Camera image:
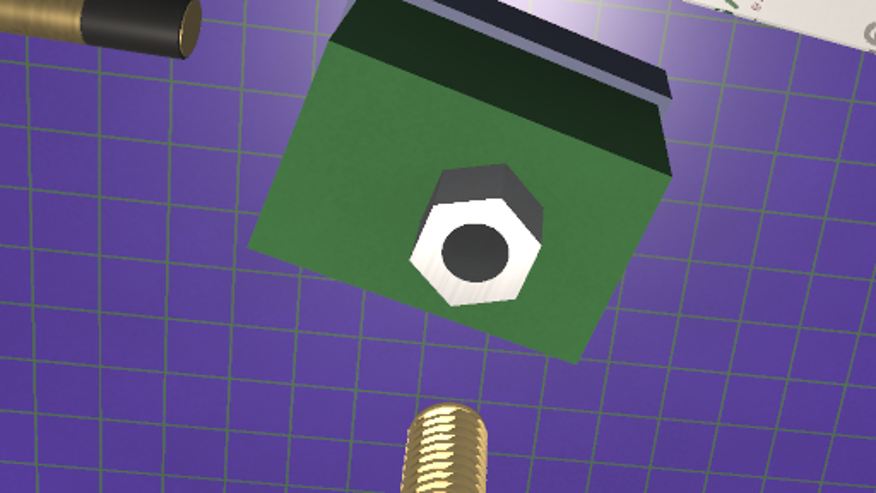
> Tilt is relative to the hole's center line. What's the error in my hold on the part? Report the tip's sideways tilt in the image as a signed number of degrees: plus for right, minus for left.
-3°
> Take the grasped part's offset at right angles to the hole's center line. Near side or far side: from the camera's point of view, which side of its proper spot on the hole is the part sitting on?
Far side
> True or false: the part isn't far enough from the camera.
False
